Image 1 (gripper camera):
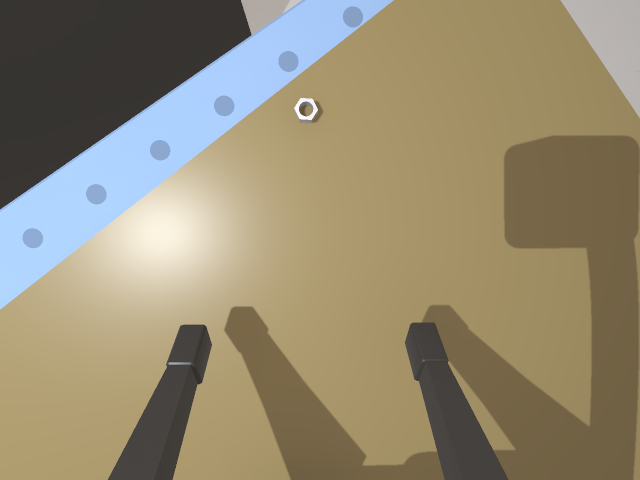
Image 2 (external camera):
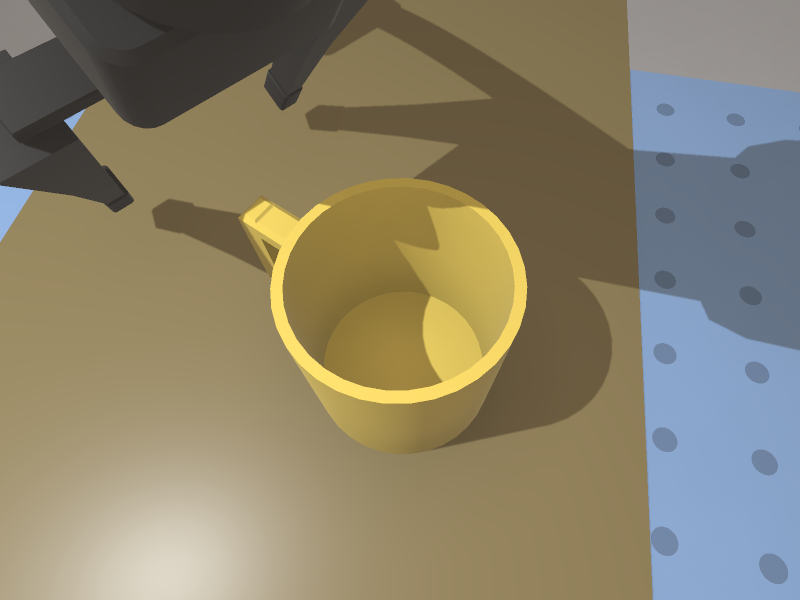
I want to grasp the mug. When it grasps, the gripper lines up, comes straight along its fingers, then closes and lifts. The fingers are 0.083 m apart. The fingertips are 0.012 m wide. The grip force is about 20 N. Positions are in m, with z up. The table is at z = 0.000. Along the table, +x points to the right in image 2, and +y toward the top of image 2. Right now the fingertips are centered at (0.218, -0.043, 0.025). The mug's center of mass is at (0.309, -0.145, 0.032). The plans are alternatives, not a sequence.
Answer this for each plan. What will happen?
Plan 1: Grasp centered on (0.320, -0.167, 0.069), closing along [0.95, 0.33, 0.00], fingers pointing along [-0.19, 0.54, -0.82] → It's held firmly, and lifts cleanly.
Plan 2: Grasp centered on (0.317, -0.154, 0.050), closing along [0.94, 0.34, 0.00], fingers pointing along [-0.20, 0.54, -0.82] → It's held firmly, and lifts cleanly.
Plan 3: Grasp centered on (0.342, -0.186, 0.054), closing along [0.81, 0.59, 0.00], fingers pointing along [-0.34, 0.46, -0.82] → The fingers miss it, and close on air.
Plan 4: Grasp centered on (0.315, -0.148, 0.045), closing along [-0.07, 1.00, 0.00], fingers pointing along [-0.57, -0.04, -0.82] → It's held firmly, and lifts cleanly.
